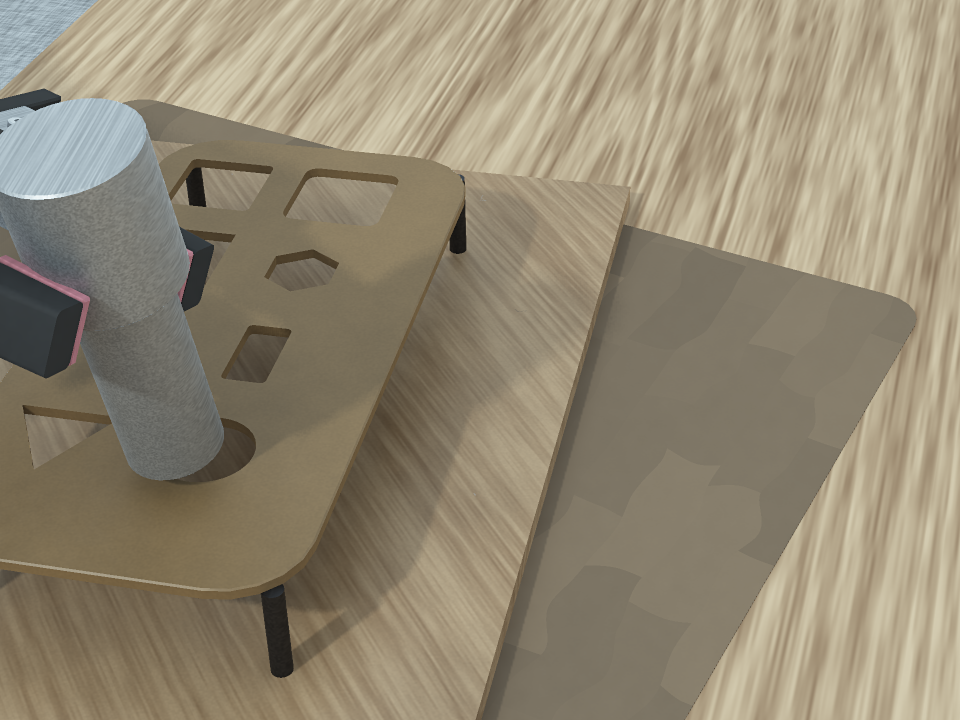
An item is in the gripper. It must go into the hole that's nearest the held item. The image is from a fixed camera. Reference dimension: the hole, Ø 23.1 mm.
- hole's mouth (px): [205, 449]
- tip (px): [177, 449]
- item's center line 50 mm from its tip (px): [114, 281]
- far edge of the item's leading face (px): [172, 421]
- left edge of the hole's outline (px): [154, 457]
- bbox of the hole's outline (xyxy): [154, 417, 255, 482]
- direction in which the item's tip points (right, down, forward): [0.14, 0.72, 0.68]
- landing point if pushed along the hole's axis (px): [180, 466]
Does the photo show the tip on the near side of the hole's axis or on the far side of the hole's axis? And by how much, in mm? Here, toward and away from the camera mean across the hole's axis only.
near side, 5 mm
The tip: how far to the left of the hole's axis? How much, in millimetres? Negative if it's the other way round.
6
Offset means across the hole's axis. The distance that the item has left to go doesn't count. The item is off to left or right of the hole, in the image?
Left
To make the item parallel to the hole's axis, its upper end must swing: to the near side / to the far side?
far side
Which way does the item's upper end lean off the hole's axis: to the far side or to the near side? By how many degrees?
near side, 5°
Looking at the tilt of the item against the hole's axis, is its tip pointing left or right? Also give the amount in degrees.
right, 8°
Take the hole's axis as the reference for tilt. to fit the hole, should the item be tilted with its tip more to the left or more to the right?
left
